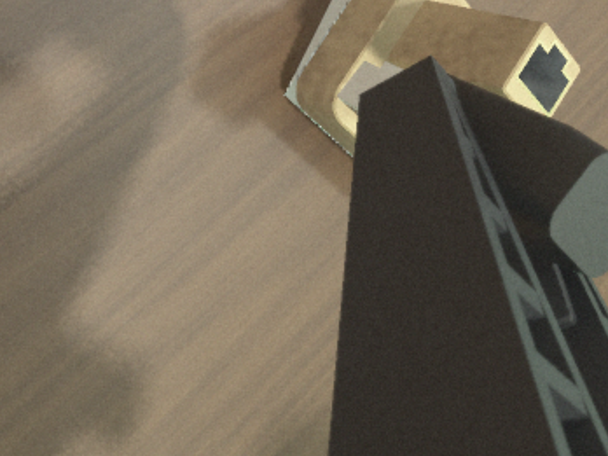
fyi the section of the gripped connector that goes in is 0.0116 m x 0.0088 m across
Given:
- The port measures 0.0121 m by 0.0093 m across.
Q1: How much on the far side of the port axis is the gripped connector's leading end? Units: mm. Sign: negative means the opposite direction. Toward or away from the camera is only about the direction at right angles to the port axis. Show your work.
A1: Tip at [370, 98], port at [544, 78]
Gap along the axis ≈ 2.4 mm
Pushed straight in, it lands at [360, 95]
Its miss has a component of 170.0 px closer to the camera
Scale that way ≈ 4.15 px/mm
Offset = 170.0 / 4.15 = 41.0 mm
Final answer: -41.0
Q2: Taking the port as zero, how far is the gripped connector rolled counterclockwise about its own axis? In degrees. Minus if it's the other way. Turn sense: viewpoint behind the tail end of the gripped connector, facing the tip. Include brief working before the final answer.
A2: Across its tip, its midline runs from [352, 122] to [388, 75]
Matched to the port, that would run from [352, 122] to [388, 75]
So it's rolled about 0°
Final answer: 0
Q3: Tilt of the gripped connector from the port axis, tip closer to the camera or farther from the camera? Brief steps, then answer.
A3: Tip at [370, 98]
30 mm back along its center line: [518, 174]
If it were straight, that would be at [534, 152]
The difference has a component of 7.3 px closer to the camera
At about 5.05 px/mm, that's 7.3 / 5.05 = 1.4 mm
Its tail end leans asin(1.4 / 30) = 3° that way, so its tip points farther from the camera
Final answer: farther
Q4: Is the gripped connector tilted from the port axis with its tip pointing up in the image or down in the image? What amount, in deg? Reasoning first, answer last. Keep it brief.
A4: Tip at [370, 98]
30 mm back along its center line: [518, 174]
If it were straight, that would be at [534, 152]
The difference has a component of 24.7 px down in the image
At about 8.05 px/mm, that's 24.7 / 8.05 = 3.1 mm
Its tail end leans asin(3.1 / 30) = 6° that way, so its tip points up in the image
Final answer: up, 6 deg
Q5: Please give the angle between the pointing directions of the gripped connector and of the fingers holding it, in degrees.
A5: 35 deg
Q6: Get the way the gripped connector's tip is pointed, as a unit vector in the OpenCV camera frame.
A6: [-0.46, -0.32, 0.83]
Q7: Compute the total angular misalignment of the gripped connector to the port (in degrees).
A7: 6 deg
